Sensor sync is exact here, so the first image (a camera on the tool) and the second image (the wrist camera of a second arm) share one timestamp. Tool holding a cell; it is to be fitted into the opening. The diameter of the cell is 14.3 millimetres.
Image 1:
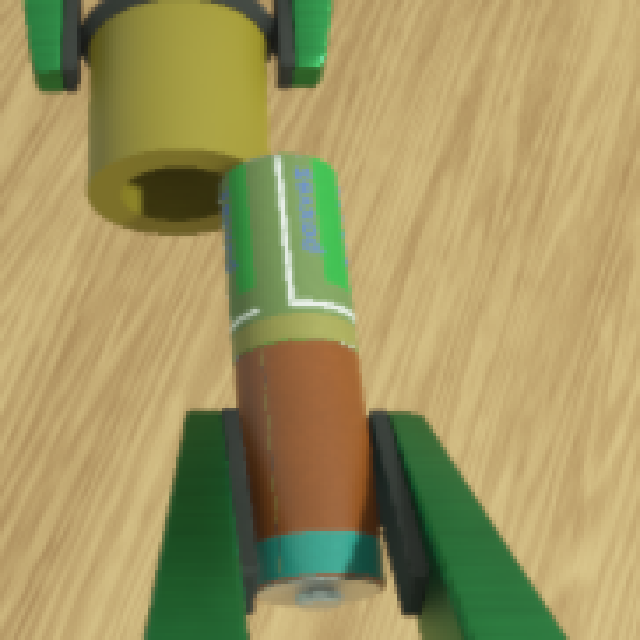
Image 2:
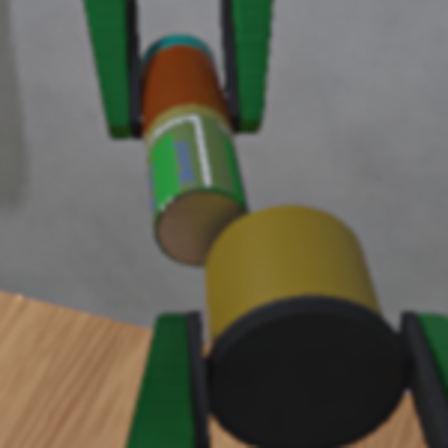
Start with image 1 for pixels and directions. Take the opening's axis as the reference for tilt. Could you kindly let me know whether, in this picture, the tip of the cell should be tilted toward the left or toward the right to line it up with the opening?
The tip should be tilted toward the right.

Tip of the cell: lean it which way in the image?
Right

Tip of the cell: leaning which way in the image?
Left

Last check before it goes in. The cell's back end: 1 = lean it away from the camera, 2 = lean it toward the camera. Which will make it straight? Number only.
1

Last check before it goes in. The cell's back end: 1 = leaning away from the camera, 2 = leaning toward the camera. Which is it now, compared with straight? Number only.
2

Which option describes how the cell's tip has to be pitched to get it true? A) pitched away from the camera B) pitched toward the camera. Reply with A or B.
B

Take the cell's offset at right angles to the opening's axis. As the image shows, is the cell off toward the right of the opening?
Yes

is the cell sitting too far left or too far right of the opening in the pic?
too far right

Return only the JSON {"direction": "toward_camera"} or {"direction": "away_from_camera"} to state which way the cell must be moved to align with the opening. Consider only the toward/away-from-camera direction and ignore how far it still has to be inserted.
{"direction": "away_from_camera"}
